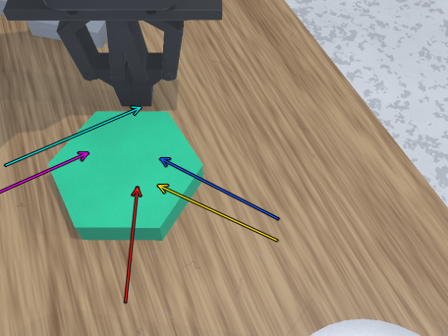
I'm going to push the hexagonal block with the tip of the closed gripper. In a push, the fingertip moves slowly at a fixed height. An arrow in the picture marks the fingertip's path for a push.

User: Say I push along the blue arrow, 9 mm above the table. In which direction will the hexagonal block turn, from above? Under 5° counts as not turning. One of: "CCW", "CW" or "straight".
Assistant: CCW
